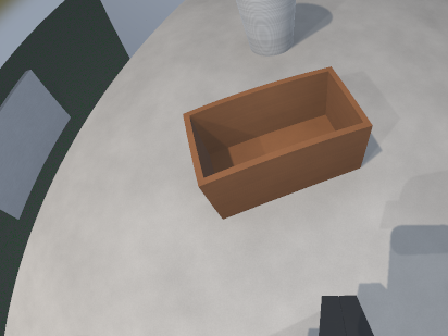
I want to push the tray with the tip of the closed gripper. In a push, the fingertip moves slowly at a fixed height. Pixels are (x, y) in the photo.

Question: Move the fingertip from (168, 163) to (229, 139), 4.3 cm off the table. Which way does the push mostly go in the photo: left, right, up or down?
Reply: right

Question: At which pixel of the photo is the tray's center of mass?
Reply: (276, 144)

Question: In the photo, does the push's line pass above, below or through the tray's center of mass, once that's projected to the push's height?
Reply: Through it

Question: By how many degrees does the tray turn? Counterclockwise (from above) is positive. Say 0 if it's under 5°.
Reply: 0
